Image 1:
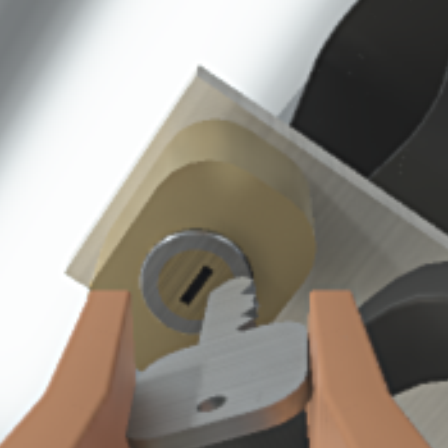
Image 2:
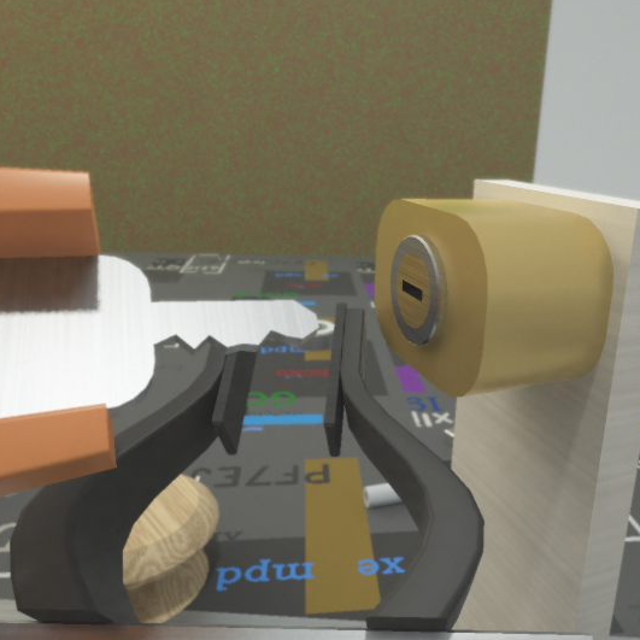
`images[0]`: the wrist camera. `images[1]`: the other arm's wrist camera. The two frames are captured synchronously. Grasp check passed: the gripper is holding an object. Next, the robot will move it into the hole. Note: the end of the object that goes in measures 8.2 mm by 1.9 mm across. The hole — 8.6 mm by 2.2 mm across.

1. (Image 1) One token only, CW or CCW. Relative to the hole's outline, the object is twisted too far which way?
CW
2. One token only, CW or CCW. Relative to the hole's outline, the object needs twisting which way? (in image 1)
CCW
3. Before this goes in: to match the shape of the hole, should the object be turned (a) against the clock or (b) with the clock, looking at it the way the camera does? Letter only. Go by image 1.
a
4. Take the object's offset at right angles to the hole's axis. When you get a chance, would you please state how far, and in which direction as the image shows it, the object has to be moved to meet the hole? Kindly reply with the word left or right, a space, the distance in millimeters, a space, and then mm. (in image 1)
left 7 mm
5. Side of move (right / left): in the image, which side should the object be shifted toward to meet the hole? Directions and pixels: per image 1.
Left
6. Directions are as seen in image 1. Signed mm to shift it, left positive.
7 mm
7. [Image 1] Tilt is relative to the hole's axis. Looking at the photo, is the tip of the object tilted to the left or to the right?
To the right.
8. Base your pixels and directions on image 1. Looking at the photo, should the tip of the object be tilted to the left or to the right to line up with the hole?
To the left.
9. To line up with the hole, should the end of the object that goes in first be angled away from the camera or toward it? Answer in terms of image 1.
toward
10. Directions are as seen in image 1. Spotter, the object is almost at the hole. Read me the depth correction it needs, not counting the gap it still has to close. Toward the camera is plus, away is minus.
-11 mm
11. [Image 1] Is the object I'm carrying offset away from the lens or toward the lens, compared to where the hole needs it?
It's offset toward the lens.
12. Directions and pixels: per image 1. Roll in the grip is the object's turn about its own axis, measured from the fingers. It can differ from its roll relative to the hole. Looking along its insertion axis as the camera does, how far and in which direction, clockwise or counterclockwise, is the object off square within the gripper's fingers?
It's 19° counterclockwise off square in the fingers.
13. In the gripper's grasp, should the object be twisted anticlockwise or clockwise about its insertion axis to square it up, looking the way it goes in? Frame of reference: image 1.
Clockwise
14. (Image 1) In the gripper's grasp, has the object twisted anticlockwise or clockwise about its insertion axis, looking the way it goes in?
Anticlockwise
